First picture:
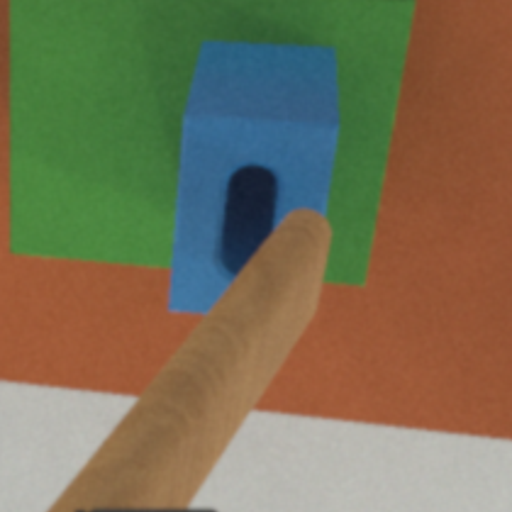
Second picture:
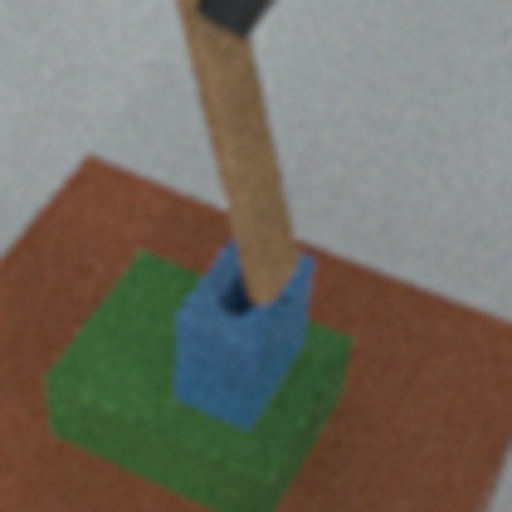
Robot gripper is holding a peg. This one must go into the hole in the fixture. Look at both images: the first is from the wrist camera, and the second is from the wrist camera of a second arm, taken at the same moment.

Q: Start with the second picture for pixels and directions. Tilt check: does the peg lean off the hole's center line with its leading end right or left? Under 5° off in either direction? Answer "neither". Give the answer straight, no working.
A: Right
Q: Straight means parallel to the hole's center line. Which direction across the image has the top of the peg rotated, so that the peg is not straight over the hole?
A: Left
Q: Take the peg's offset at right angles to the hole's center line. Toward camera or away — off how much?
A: 3.3 mm toward the camera.
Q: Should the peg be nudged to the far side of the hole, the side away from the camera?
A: Yes
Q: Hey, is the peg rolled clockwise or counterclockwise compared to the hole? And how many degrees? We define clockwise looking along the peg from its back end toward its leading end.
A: 2° clockwise
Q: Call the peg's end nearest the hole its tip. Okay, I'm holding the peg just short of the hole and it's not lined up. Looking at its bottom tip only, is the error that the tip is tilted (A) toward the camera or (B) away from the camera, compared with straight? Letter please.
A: A
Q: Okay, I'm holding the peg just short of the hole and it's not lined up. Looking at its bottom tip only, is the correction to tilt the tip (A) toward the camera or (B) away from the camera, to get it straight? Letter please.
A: B
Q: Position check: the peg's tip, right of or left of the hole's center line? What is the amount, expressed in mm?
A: 4.8 mm right
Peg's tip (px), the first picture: (299, 267)
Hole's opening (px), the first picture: (248, 224)
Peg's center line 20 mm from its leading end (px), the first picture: (238, 350)
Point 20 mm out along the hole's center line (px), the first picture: (239, 310)
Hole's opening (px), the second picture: (248, 286)
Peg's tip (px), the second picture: (275, 278)
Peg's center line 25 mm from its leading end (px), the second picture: (250, 171)
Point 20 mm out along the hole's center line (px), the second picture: (253, 215)
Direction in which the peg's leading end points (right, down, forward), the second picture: [0.20, 0.87, 0.45]
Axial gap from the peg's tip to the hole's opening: 7.1 mm
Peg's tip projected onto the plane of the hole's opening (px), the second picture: (273, 302)
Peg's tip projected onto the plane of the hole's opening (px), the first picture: (299, 238)
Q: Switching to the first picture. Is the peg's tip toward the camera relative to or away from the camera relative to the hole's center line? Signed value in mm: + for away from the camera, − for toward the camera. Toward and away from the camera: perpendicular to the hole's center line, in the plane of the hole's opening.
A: +1.5
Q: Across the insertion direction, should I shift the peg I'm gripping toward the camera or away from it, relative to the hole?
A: I should shift it toward the camera.
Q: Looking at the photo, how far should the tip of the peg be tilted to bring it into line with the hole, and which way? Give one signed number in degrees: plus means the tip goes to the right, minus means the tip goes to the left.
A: -15°
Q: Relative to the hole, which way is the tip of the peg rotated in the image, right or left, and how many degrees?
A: Right, 15 degrees
